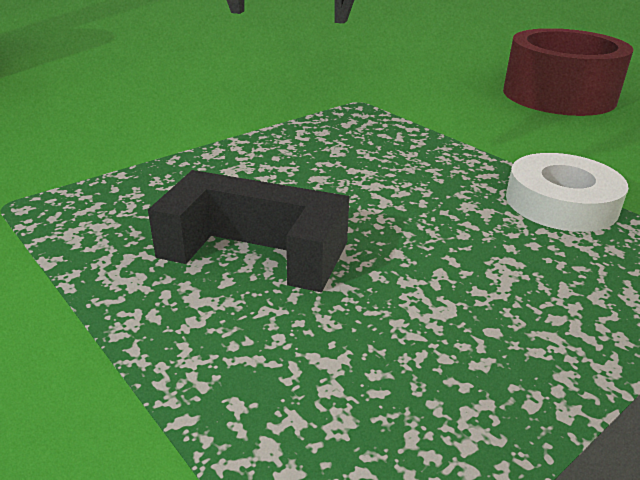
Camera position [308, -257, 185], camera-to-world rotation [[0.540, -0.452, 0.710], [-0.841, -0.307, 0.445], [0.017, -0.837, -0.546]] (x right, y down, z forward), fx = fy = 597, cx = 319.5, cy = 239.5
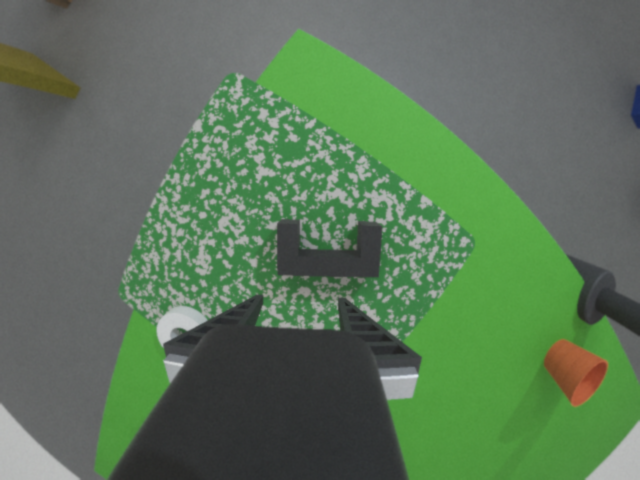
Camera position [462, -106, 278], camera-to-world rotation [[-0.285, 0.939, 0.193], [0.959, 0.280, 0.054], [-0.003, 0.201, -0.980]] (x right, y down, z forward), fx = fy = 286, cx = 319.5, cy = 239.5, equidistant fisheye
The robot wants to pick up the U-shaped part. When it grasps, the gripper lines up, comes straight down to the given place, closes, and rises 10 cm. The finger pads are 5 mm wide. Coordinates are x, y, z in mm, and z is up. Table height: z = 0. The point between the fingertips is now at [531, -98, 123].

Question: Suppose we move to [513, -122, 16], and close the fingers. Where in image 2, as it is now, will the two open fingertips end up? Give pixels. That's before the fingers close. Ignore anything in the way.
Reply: [265, 229] and [312, 230]

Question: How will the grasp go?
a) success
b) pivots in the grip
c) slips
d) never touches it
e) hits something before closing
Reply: a
